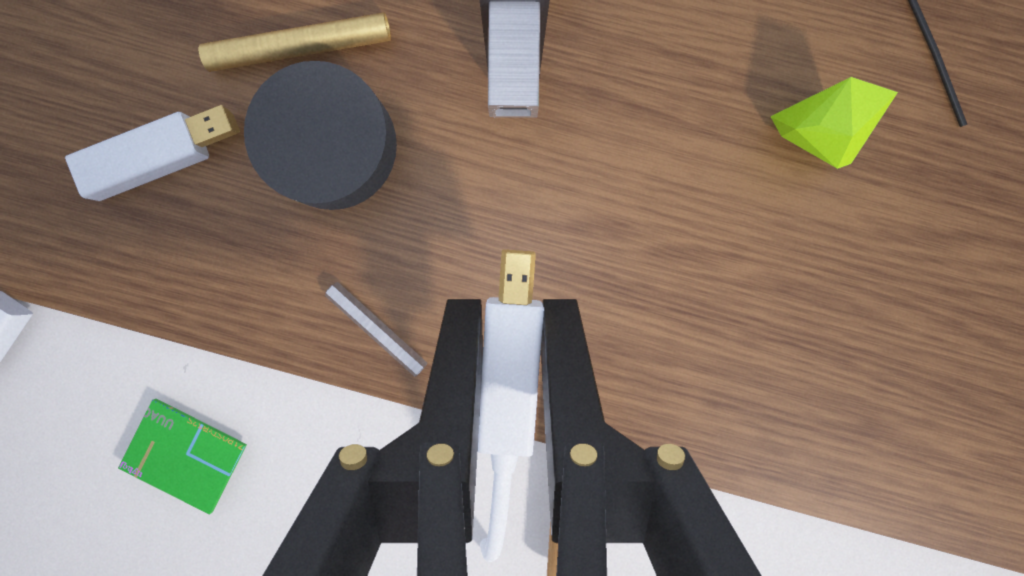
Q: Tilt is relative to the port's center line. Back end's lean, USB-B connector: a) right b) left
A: b

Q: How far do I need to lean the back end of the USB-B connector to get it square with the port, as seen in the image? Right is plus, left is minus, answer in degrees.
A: 3°

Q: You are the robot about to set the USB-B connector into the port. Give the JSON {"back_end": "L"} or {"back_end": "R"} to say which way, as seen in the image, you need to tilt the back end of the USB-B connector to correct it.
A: {"back_end": "R"}

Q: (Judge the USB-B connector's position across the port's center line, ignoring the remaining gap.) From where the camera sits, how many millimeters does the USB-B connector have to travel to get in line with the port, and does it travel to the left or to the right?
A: 1.6 mm, to the left

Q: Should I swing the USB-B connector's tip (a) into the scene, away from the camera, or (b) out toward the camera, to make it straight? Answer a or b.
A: a

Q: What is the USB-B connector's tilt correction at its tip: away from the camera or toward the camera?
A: The tip needs 8° away from the camera.

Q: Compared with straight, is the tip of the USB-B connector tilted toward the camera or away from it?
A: The tip is tilted 8° toward the camera.

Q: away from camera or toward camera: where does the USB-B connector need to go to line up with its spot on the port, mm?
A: toward camera, 2.0 mm

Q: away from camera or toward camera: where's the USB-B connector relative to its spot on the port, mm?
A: away from camera, 2.0 mm

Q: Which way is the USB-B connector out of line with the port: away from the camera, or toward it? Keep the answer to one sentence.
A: It is out of line away from the camera.
